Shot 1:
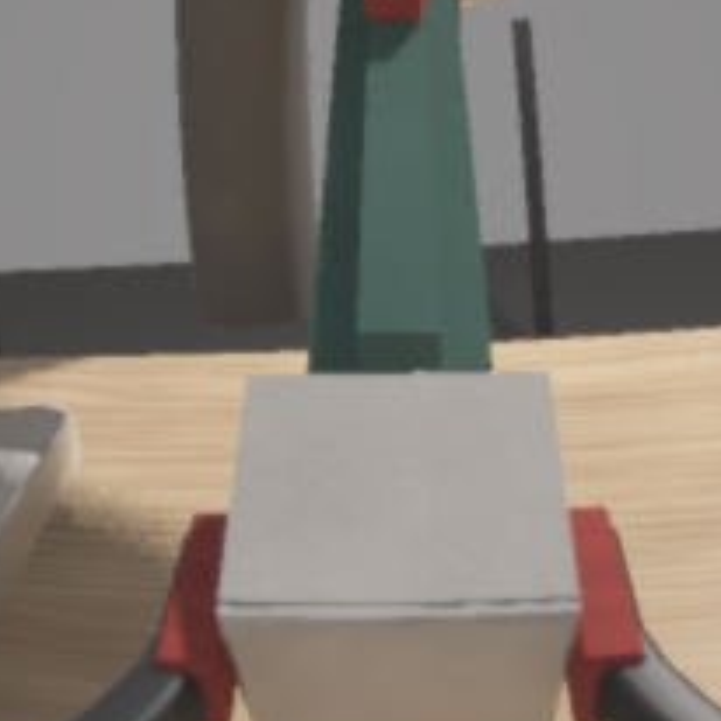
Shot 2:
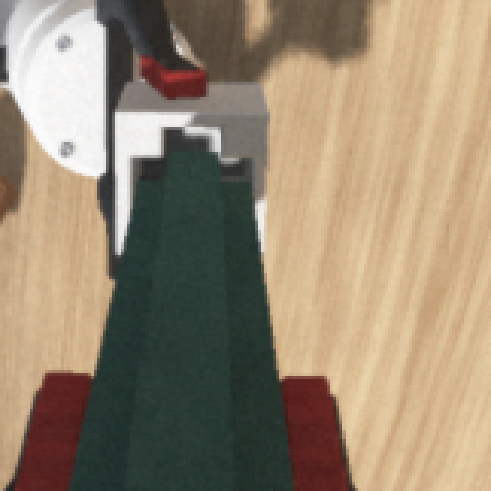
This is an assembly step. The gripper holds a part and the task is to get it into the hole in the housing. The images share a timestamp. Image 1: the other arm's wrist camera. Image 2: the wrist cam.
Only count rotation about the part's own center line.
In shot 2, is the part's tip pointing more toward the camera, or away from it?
away
